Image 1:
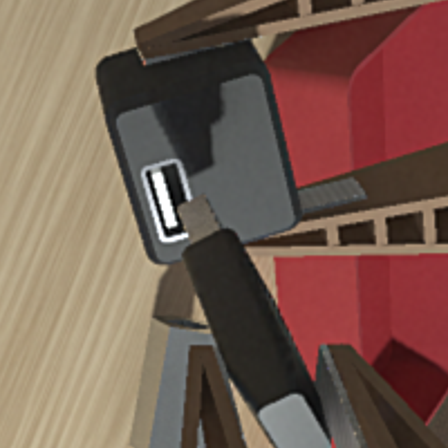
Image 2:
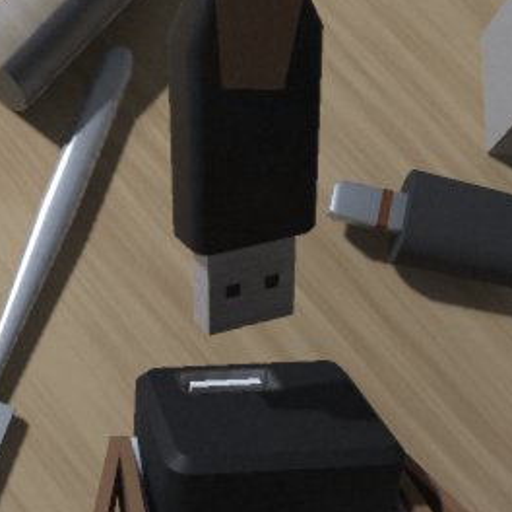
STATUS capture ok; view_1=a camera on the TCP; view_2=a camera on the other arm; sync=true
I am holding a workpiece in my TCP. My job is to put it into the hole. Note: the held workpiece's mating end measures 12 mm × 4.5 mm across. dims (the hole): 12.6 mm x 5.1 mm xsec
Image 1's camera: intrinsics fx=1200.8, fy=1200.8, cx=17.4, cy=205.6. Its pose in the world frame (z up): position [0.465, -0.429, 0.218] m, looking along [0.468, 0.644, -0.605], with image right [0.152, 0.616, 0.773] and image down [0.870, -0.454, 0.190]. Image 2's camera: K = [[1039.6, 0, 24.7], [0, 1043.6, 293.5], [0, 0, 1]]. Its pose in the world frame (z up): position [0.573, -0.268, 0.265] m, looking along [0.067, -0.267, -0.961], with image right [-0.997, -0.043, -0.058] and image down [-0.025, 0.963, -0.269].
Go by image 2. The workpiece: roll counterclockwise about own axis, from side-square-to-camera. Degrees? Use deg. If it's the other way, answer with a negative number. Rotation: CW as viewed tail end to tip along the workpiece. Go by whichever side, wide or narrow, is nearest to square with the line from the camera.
28

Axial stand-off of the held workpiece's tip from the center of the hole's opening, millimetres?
11.2 mm

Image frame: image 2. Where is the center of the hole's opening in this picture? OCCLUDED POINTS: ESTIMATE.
[227, 380]

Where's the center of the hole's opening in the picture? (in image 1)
[170, 201]

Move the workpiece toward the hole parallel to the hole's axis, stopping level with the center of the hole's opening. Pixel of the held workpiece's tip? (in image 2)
[236, 394]

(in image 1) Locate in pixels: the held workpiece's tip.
[206, 228]

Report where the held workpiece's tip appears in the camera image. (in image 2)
[243, 318]

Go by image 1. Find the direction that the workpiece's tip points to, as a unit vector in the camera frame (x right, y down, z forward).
[-0.11, -0.53, 0.84]

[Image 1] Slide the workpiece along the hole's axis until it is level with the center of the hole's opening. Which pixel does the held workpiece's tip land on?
[194, 192]

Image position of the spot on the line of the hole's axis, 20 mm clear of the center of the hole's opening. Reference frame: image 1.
[190, 268]

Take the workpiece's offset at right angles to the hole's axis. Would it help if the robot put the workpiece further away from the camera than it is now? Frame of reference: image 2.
Yes

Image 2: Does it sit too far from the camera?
No.

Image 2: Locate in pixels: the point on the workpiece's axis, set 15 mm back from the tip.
[244, 210]

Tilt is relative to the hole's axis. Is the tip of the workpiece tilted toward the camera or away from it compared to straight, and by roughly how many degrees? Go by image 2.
Away from the camera, 5°

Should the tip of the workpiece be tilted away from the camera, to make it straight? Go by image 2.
No

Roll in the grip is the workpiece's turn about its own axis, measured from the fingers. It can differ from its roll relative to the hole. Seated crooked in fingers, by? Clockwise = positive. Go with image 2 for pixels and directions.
-29°

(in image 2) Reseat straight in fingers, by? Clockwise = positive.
+29°

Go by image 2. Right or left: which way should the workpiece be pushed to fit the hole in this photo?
It should be pushed to the left.

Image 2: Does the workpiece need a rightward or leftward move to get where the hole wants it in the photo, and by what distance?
Leftward, 1.4 mm

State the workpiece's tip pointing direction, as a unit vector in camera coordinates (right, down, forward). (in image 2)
[0.10, 0.88, 0.47]

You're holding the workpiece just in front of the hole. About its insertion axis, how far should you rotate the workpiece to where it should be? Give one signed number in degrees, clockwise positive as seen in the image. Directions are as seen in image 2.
+12°

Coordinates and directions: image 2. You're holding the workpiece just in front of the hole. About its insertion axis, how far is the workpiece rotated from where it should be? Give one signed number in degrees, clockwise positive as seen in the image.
-12°

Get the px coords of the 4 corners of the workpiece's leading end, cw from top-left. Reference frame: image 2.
[193, 320], [277, 300], [294, 315], [208, 337]

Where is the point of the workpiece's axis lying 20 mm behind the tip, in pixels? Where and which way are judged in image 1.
[243, 312]

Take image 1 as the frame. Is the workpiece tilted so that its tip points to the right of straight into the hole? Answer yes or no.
no
